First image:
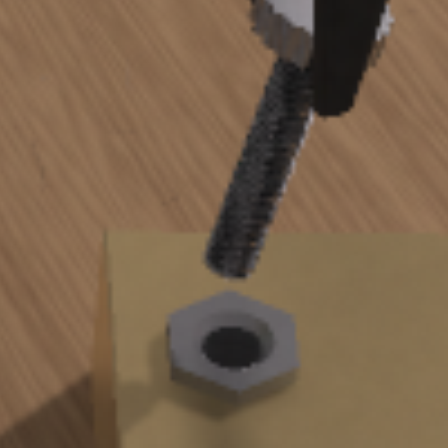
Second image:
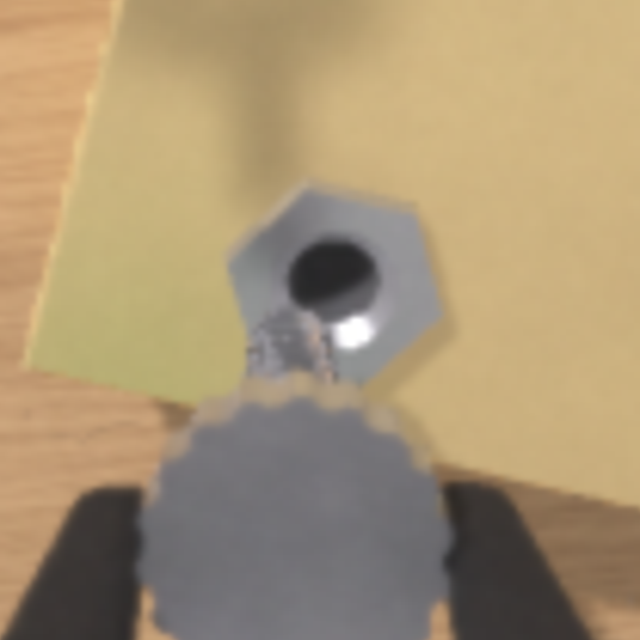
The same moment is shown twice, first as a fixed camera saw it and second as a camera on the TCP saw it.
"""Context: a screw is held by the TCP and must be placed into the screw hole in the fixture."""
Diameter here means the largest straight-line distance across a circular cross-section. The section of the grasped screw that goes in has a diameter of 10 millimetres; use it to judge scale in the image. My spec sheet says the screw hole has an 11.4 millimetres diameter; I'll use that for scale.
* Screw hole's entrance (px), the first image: (233,339)
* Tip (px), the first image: (227,264)
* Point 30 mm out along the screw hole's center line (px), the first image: (249,215)
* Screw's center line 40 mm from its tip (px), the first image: (297,81)
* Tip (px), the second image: (290,349)
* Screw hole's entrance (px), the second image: (334,289)
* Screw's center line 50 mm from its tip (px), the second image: (293,521)
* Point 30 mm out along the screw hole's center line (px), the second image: (356,428)
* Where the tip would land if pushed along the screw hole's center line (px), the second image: (285,293)
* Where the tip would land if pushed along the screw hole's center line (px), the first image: (220,318)
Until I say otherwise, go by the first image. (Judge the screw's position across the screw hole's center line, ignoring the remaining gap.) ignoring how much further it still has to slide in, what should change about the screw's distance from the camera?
make it closer
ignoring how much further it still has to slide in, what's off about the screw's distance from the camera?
it's too far
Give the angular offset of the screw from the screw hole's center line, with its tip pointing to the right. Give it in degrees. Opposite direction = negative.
-12
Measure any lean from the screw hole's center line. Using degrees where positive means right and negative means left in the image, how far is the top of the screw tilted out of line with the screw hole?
12°
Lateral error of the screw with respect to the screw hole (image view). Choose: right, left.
Left
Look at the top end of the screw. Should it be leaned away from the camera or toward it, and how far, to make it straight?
Toward the camera, 8 degrees
